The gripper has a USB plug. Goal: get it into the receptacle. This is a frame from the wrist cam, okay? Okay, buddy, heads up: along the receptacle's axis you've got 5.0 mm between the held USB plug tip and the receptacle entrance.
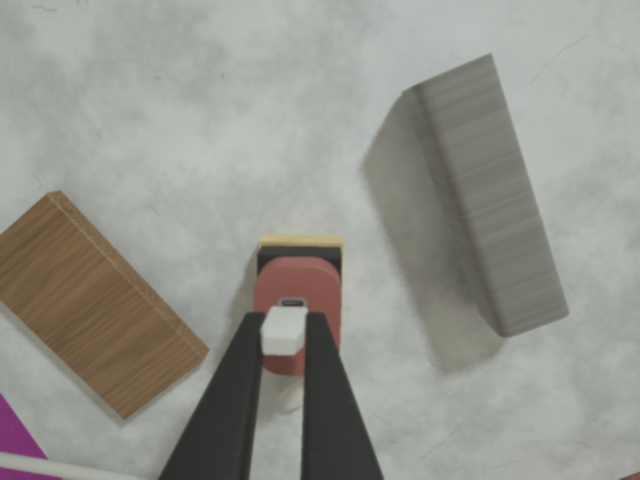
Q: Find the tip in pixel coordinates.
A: (291, 309)

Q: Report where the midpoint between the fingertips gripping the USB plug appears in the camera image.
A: (286, 320)

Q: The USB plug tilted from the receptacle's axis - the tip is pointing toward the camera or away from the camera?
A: away

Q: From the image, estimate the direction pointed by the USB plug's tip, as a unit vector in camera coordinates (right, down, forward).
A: [0.04, -0.17, 0.98]

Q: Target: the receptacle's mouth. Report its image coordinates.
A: (292, 303)

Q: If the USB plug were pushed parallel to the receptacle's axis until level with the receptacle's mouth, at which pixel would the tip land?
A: (292, 303)

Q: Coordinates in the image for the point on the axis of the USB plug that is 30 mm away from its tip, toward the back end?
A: (279, 345)

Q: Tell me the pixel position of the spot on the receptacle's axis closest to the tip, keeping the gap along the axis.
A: (291, 309)

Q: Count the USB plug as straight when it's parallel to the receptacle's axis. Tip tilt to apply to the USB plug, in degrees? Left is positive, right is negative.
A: +3°

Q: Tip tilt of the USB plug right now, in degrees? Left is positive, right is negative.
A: -3°

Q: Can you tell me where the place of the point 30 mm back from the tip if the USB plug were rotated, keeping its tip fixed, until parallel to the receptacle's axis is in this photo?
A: (284, 350)
